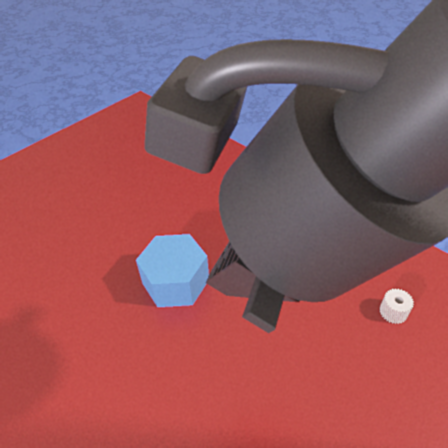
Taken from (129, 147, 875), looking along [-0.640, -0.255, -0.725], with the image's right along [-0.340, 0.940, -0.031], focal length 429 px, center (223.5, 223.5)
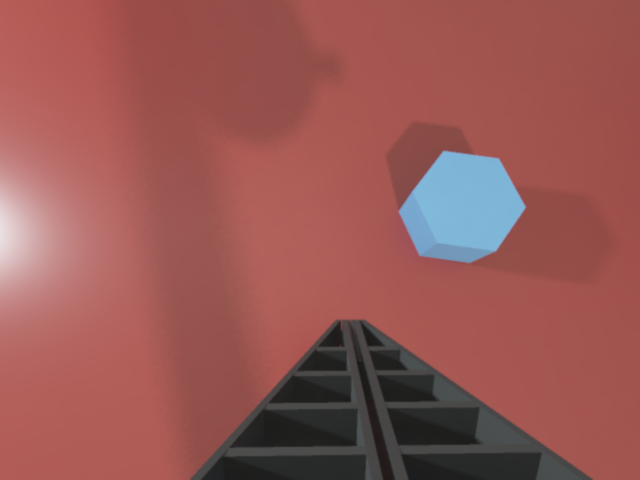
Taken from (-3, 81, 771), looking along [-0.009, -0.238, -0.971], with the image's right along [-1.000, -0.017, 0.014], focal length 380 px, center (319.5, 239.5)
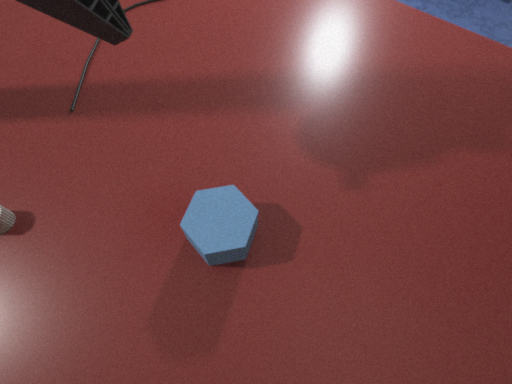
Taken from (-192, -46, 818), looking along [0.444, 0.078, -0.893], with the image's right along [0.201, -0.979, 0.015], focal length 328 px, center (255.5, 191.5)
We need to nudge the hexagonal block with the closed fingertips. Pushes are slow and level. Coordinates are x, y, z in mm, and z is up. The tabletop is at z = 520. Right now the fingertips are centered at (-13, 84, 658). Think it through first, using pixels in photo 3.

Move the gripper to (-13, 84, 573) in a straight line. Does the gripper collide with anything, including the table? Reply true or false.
Path of the gripper's tip: (123, 38) to (155, 117)
Height above the table: 138 mm to 53 mm
Nothing is in the way.
Answer: false
